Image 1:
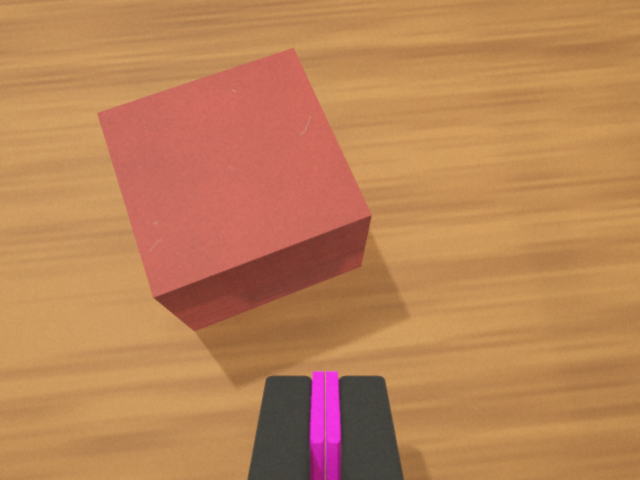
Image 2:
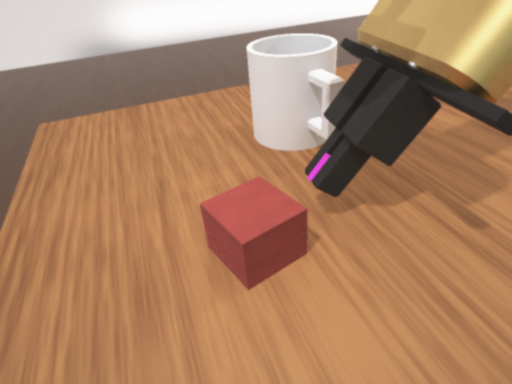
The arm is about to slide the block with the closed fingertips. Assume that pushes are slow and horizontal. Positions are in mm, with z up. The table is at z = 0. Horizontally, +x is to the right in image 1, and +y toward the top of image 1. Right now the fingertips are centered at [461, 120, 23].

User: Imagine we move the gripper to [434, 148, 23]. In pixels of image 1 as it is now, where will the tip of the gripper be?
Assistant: [188, 269]

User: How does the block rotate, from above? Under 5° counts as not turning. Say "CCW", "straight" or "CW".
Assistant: CW
